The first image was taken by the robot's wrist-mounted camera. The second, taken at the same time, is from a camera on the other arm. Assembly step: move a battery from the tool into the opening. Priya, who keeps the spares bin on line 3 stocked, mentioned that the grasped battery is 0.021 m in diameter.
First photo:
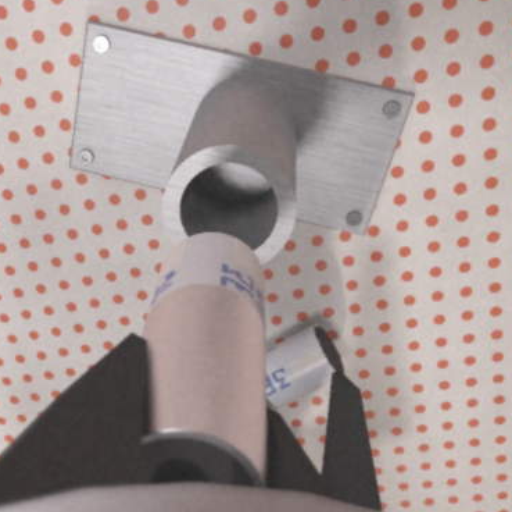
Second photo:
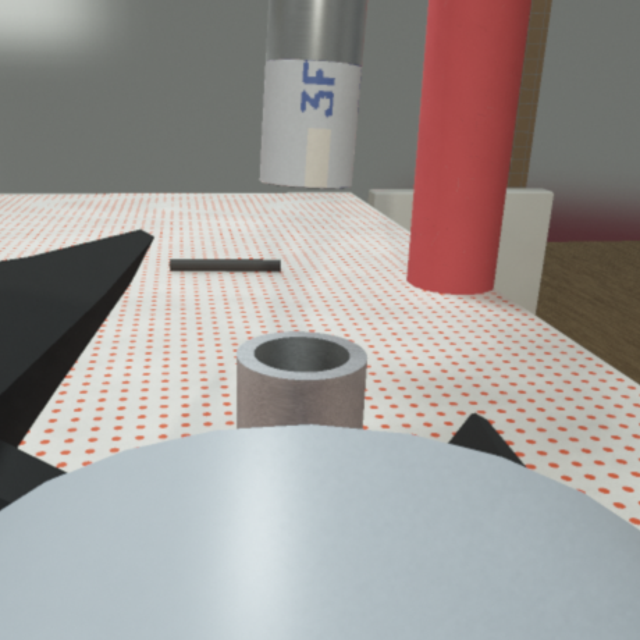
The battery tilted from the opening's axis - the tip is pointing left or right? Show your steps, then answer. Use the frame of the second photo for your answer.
Tip at (305, 184)
30 mm back along its center line: (315, 43)
If it were straight, that would be at (310, 42)
The difference has a component of 5.2 px right
At about 4.66 px/mm, that's 5.2 / 4.66 = 1.1 mm
Its tail end leans asin(1.1 / 30) = 2° that way, so its tip points left
Answer: Left

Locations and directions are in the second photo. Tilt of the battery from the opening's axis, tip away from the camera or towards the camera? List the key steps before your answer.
If it were straight, the battery would be seen about 82° from end-on
It's seen about 85° from end-on
Its tail end leans 85 - 82 = 3° away from the camera, so its tip points towards the camera
Answer: Towards
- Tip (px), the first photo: (211, 282)
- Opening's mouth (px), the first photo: (228, 211)
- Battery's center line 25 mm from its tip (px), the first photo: (203, 338)
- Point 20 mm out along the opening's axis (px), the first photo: (221, 244)
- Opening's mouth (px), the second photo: (301, 353)
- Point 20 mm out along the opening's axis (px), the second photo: (304, 275)
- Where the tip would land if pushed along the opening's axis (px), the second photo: (300, 351)
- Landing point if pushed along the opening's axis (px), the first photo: (226, 207)
